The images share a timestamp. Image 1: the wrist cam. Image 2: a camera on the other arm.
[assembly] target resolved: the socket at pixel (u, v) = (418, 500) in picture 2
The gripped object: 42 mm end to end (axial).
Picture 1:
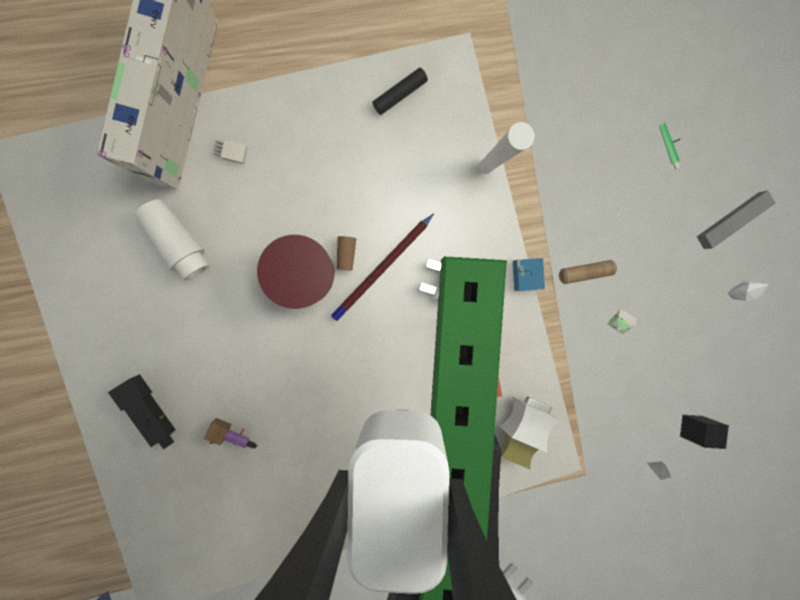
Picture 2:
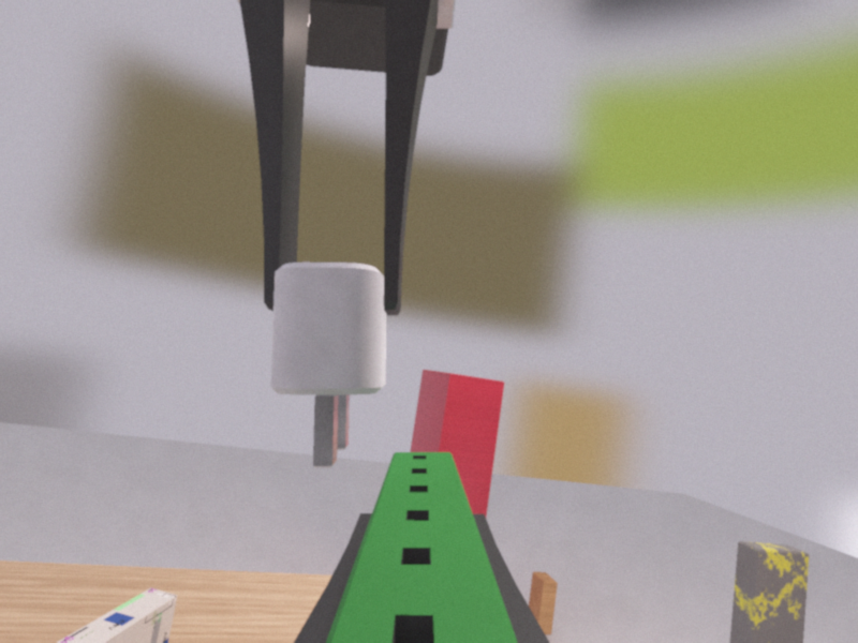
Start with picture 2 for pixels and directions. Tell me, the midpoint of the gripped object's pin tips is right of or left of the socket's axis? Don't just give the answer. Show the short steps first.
Leading end at [332, 455], socket at [418, 500]
Gap along the axis ≈ 9.9 mm
Pushed straight in, it lands at [331, 499]
Its miss has a component of 86.3 px left
Scale that way ≈ 4.33 px/mm
Offset = 86.3 / 4.33 = 19.9 mm
Final answer: Left
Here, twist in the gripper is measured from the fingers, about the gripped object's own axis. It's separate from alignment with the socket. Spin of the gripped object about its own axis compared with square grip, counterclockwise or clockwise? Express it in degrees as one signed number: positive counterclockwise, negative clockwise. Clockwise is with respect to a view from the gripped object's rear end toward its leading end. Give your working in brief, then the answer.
Across its leading end, its midline runs from [324, 456] to [341, 455]
Square in the fingers, that would run from [324, 455] to [341, 456]
So it's rolled about 2° counterclockwise
Final answer: 2
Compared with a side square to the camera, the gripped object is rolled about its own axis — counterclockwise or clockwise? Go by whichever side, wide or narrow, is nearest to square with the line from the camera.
Clockwise
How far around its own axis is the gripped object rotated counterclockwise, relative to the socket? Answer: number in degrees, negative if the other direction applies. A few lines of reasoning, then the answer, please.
Across its leading end, its midline runs from [324, 456] to [341, 455]
Matched to the socket, that would run from [324, 455] to [341, 456]
So it's rolled about 2° counterclockwise
Final answer: 2
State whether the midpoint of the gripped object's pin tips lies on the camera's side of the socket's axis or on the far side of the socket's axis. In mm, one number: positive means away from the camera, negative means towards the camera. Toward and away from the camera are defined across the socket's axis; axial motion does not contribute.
2.5
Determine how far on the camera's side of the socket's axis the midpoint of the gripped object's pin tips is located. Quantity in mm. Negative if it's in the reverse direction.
-2.5
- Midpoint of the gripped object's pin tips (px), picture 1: [401, 451]
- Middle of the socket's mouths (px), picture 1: [459, 447]
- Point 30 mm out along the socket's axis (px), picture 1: [471, 486]
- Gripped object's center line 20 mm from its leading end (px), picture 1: [400, 478]
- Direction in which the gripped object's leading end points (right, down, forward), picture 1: [0.04, -0.03, 1.00]
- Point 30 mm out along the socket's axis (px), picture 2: [418, 370]
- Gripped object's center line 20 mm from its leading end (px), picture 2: [334, 370]
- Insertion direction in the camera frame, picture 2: [0.00, 0.99, -0.10]
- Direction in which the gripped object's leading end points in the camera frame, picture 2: [0.00, 0.99, -0.10]
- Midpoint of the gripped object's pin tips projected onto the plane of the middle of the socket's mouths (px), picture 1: [402, 441]
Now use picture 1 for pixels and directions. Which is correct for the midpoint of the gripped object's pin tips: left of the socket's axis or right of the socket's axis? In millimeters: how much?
19.6 mm left
